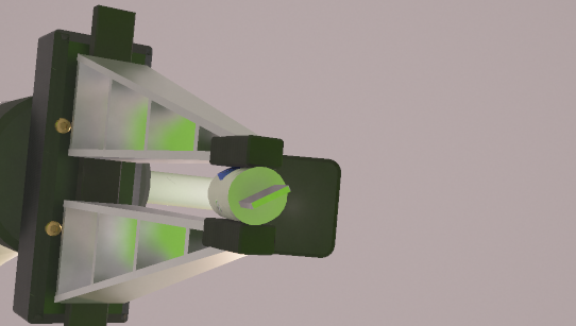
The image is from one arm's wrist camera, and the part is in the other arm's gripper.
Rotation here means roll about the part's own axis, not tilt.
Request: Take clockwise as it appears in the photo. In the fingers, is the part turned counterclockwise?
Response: Yes
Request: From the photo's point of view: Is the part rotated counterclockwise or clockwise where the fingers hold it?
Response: Counterclockwise
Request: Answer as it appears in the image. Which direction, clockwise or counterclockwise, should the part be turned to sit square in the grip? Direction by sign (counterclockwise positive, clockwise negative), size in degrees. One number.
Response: -29.4
